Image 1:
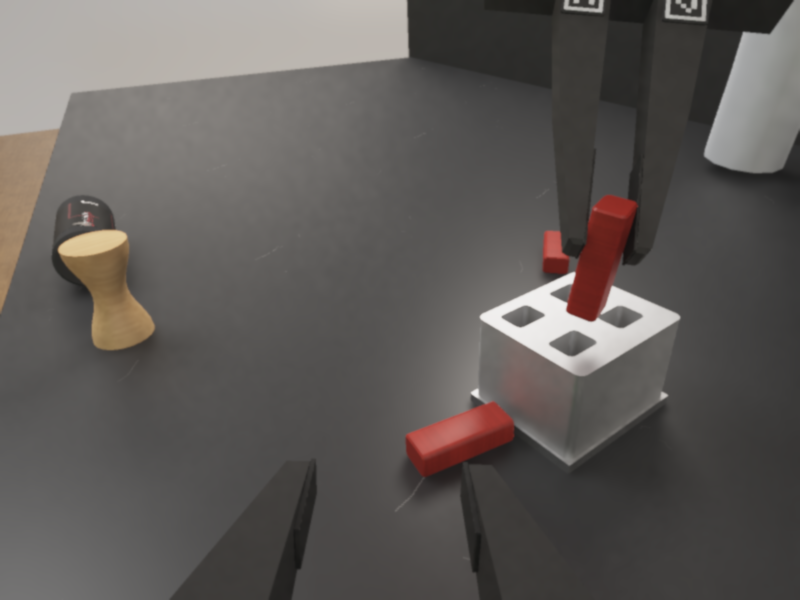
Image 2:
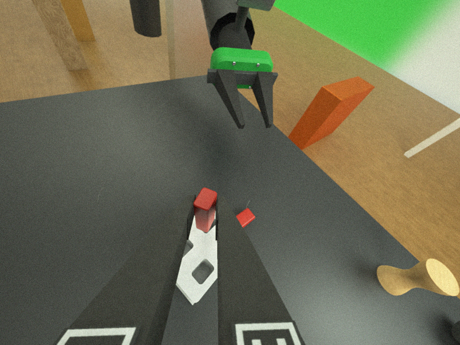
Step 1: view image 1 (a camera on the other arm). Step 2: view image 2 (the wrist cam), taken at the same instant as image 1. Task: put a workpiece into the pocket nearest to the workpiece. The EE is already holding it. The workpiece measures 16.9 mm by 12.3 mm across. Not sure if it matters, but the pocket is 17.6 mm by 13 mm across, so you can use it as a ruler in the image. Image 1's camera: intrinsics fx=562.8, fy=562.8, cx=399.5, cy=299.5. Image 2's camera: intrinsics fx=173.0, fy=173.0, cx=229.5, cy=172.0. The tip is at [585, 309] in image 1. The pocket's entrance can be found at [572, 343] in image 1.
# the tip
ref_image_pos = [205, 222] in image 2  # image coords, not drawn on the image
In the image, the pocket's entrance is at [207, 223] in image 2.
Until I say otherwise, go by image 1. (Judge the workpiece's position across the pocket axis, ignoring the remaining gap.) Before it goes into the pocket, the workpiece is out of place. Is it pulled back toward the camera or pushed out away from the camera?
Pushed out
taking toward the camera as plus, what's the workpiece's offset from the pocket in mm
-4 mm
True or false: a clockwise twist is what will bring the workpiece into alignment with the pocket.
True
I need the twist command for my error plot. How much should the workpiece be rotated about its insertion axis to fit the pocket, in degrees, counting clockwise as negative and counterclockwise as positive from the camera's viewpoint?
-19.6°
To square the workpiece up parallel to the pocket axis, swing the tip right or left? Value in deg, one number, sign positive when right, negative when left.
6.5
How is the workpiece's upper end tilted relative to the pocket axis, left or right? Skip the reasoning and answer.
Right
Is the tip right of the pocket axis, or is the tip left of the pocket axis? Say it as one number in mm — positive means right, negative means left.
3
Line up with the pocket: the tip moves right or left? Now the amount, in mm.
Left, 3 mm
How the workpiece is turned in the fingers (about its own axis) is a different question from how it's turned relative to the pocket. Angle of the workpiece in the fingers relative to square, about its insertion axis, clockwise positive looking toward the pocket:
+22.7°
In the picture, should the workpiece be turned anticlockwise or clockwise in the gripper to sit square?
anticlockwise
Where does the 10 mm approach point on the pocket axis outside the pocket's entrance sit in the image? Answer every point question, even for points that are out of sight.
[575, 322]
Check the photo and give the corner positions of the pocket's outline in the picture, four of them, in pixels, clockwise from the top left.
[545, 343], [573, 328], [599, 342], [571, 358]
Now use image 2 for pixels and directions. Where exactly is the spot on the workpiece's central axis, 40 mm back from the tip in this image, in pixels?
[205, 201]
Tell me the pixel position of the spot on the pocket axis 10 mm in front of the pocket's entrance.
[208, 220]
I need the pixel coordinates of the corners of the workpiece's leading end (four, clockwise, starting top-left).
[203, 212], [214, 217], [206, 232], [196, 227]
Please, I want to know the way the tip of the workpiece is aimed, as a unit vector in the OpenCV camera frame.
[-0.11, 0.61, 0.78]
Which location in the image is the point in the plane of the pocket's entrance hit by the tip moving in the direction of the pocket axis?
[203, 227]
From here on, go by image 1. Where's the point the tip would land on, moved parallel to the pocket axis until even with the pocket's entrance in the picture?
[581, 338]
